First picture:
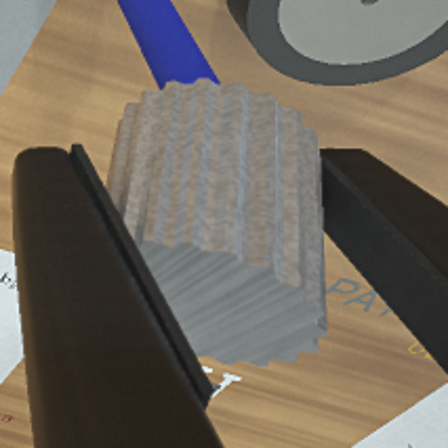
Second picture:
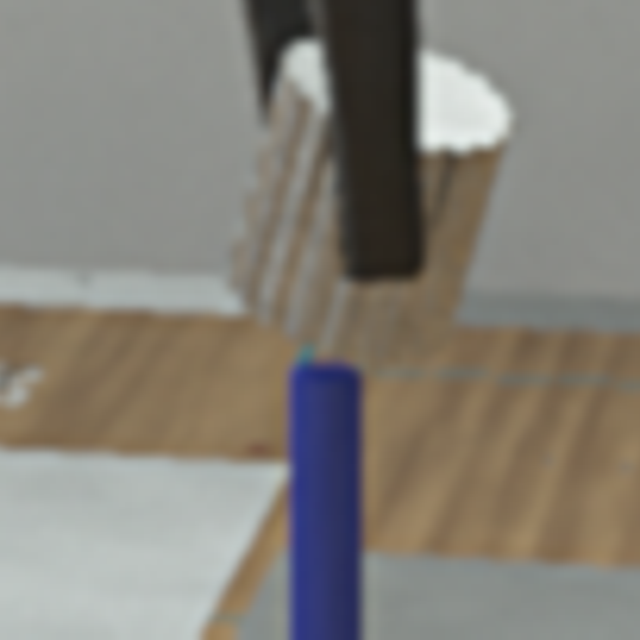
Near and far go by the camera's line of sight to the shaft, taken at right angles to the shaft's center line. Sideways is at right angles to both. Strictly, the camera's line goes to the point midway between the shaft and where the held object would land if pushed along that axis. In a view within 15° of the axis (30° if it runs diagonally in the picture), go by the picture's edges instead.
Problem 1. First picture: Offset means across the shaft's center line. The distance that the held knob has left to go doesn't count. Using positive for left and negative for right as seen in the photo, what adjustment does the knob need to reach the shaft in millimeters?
-0.6 mm

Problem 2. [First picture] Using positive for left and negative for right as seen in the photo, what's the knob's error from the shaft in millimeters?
+0.6 mm

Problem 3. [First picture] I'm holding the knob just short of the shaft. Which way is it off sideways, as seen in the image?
Left.

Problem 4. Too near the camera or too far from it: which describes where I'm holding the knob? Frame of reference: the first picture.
Too far from it.

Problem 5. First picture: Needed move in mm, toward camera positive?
1.1 mm

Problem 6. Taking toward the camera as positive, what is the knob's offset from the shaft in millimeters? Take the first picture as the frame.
-1.1 mm

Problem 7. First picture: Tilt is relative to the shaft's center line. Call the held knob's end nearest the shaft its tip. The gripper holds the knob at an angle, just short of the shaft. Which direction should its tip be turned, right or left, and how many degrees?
Left, 22 degrees

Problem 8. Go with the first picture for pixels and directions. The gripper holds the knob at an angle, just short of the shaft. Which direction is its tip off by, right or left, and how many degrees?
Right, 22 degrees

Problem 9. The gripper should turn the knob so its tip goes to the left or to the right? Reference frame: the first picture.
So the tip goes to the left.
